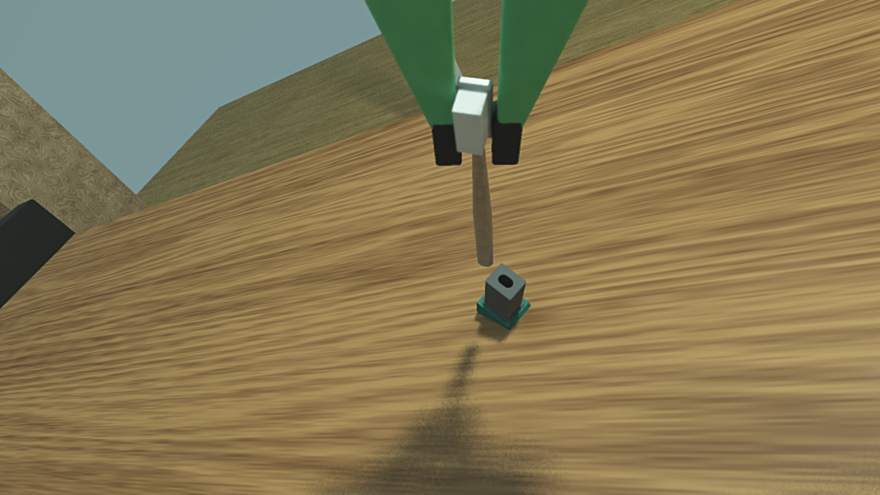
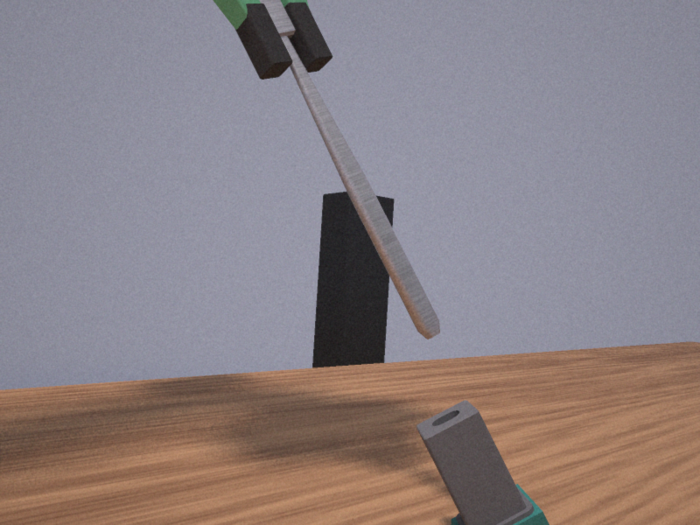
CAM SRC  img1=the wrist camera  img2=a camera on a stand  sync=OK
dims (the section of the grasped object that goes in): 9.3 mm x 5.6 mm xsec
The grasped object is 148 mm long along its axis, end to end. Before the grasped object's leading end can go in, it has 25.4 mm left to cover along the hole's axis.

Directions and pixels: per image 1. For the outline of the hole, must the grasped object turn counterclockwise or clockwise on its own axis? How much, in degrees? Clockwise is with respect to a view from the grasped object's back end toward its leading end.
Clockwise, 27°

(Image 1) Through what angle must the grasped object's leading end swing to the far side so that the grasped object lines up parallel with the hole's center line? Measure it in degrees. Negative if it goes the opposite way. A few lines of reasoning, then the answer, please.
If it were straight, the grasped object would be seen about 25° from end-on
It's seen about 23° from end-on
Its back end leans 25 - 23 = 2° to the near side, so its leading end points to the far side
Final answer: -2

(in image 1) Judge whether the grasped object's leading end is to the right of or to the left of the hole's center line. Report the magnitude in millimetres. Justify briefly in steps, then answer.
Leading end at (485, 263), hole at (505, 281)
Gap along the axis ≈ 25.4 mm
Pushed straight in, it lands at (484, 281)
Its miss has a component of 20.8 px left
Scale that way ≈ 1.6 px/mm
Offset = 20.8 / 1.6 = 13.0 mm
Final answer: Left, 13.0 mm

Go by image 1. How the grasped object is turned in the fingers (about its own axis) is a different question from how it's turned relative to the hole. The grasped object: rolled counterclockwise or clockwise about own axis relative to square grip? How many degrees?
Clockwise, 13°

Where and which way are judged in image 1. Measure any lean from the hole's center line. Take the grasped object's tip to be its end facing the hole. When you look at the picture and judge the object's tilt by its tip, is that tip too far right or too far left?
The tip is too far right.

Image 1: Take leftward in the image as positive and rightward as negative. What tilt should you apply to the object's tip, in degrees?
2°
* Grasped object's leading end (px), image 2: (433, 336)
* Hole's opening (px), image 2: (445, 418)
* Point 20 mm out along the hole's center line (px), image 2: (419, 366)
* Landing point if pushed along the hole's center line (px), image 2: (465, 399)

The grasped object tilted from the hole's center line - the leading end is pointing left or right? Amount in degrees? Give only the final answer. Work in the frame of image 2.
0°
